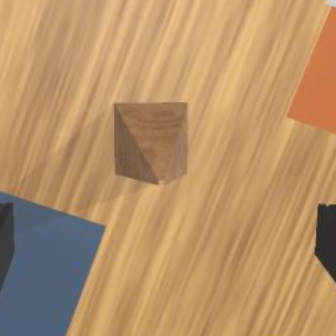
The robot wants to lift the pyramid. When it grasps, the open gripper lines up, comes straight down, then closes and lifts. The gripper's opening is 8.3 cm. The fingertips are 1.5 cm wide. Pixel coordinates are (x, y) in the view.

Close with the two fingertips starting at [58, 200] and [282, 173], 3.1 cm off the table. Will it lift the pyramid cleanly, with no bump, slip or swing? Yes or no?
Yes
